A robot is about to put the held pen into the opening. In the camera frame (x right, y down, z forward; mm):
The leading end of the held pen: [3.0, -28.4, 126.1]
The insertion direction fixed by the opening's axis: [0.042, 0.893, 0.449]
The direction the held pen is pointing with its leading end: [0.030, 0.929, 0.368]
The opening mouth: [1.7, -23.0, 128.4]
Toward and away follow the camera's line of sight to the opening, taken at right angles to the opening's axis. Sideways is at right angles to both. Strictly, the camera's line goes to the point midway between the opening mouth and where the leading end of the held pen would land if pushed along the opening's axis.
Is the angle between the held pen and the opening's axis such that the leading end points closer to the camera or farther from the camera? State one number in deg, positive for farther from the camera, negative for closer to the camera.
-5.1
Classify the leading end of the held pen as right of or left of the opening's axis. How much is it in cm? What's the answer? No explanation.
0.2 cm right
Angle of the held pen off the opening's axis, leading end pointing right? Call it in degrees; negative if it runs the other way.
-0.7
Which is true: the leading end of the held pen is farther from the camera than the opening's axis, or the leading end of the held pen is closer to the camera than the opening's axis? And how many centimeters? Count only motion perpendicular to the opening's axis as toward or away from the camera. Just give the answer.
0.0 cm
